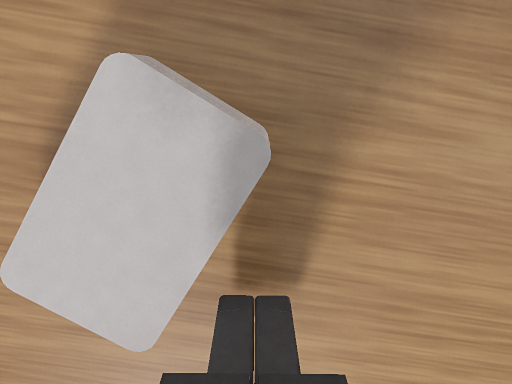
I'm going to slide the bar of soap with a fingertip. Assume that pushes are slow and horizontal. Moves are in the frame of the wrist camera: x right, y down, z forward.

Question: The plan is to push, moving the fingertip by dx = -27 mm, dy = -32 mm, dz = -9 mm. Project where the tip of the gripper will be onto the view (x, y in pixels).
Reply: (174, 236)

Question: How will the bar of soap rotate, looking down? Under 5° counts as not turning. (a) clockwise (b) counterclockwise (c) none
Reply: c

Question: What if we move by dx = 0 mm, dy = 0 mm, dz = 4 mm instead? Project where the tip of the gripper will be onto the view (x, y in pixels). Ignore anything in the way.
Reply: (254, 317)

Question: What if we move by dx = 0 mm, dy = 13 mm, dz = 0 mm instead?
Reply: (254, 356)
